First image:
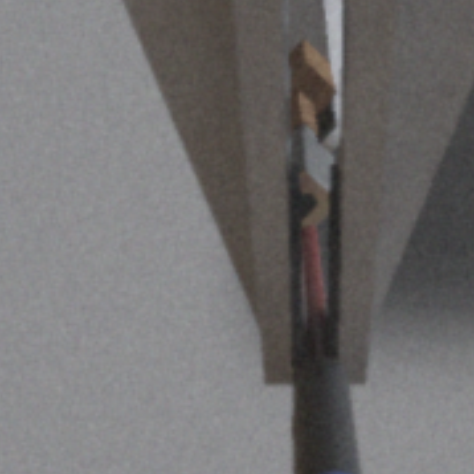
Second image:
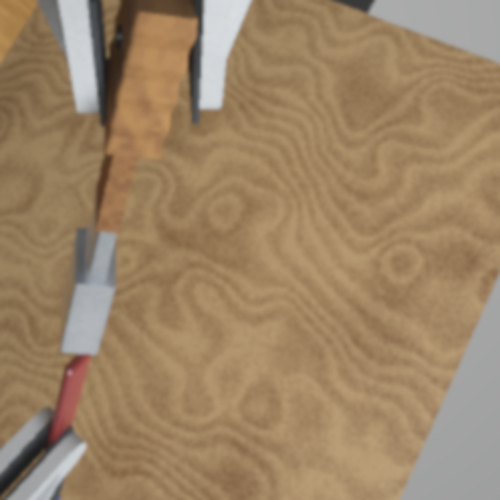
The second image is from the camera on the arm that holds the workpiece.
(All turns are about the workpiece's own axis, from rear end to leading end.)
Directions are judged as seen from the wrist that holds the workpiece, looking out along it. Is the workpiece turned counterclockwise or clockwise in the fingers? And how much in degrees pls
counterclockwise, 1°
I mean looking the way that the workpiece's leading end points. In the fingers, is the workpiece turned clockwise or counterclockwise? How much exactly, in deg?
counterclockwise, 1°
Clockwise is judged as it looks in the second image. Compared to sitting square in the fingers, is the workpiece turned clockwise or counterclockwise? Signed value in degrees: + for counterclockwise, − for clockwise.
1
